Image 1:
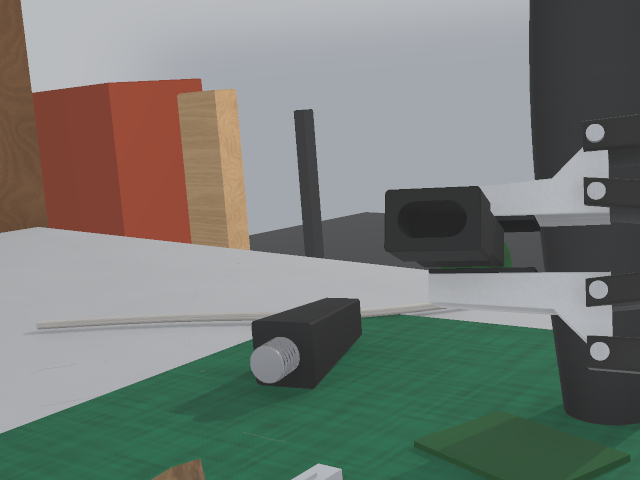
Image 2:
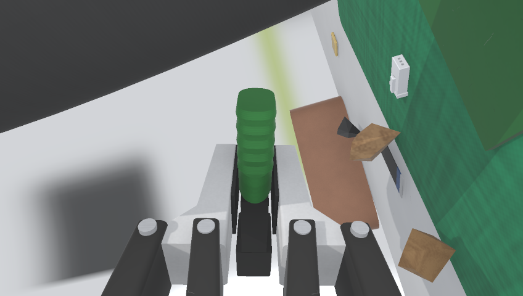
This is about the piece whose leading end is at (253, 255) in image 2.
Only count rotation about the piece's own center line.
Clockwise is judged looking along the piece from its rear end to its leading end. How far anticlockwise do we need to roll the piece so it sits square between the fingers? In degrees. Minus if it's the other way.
0.0
